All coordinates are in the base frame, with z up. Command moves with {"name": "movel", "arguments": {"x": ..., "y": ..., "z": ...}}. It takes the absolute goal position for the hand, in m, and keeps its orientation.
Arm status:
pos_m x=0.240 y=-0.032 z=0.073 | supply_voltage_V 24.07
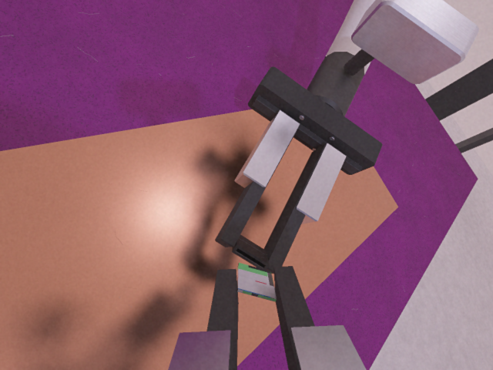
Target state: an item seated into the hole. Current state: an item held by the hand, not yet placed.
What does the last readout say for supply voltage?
24.07 V
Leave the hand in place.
{"name": "movel", "arguments": {"x": 0.240, "y": -0.032, "z": 0.073}}
